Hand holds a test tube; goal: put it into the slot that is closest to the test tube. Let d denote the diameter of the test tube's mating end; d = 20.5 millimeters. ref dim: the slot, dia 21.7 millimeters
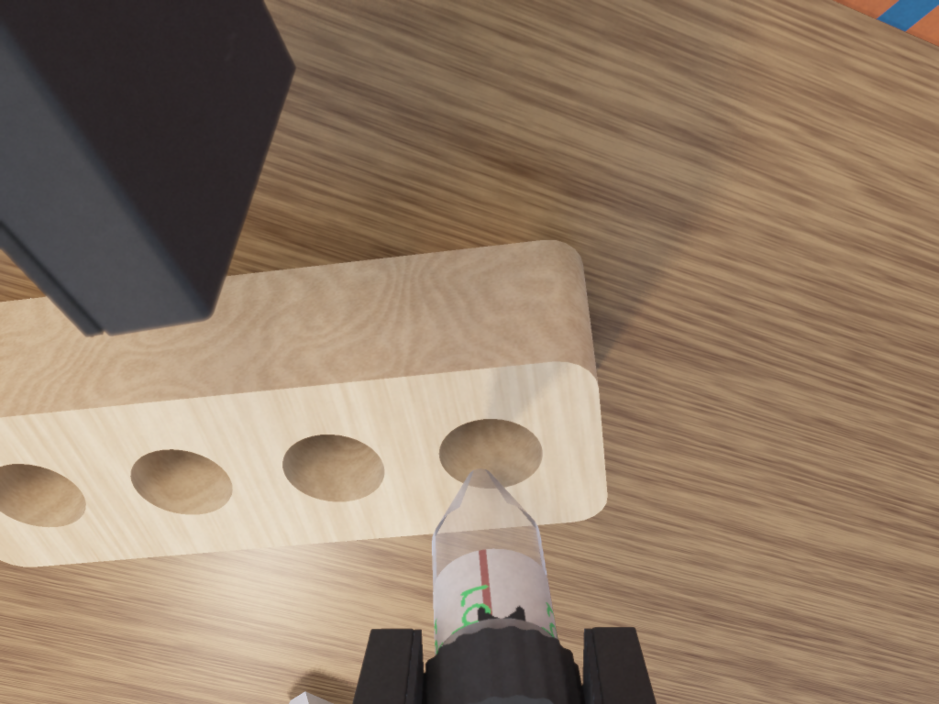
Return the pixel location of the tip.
(479, 478)

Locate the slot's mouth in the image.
(490, 455)

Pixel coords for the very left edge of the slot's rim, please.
(439, 454)

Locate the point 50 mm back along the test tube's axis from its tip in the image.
(500, 681)

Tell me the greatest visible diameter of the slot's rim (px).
104 px

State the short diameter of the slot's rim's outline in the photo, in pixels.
70 px

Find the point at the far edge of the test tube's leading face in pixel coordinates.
(480, 487)

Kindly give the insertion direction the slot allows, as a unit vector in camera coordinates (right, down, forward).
[0.01, -0.67, 0.74]

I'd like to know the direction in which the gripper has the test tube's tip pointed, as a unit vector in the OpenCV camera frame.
[-0.06, -0.54, 0.84]

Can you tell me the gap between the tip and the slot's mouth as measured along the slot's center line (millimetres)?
6 mm

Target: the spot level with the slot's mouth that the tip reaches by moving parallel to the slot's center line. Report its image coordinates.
(480, 455)

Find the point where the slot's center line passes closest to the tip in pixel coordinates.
(490, 477)

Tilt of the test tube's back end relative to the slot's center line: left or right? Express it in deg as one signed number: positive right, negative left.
4

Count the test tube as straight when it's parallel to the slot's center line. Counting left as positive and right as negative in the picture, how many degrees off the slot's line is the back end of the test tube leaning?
-4°

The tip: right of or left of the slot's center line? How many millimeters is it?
left, 2 mm

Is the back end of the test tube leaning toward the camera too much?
Yes

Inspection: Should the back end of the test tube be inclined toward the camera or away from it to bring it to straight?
The back end should be inclined 9° away from the camera.
